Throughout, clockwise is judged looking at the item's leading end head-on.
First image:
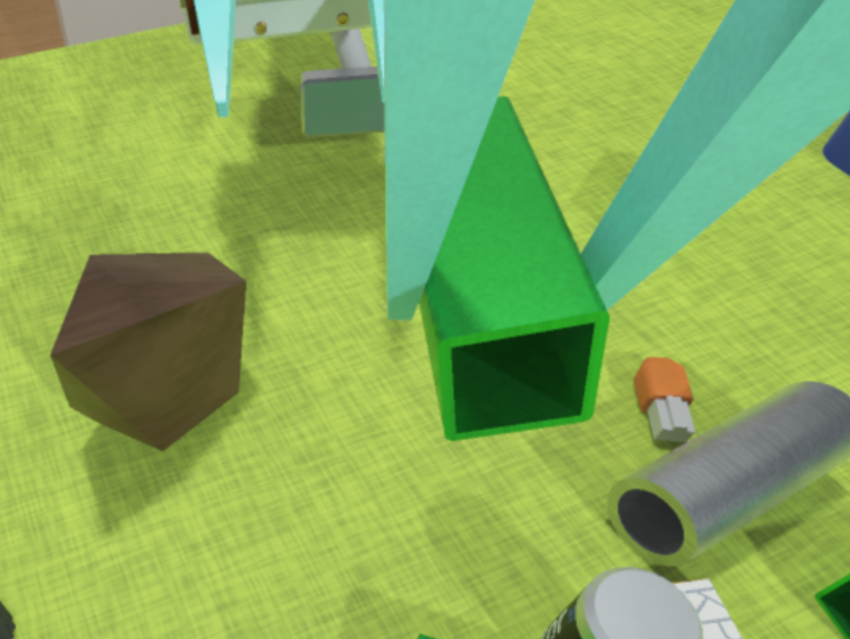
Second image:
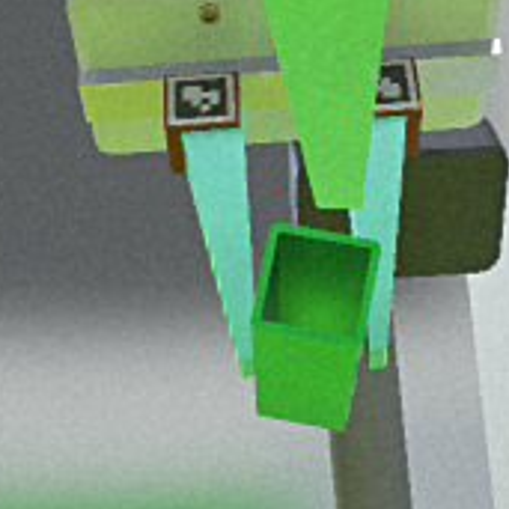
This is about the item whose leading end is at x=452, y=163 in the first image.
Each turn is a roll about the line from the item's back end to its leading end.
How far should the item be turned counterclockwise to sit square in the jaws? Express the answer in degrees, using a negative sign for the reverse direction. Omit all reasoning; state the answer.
15

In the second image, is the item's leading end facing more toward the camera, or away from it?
Toward

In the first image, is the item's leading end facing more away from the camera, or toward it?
Away
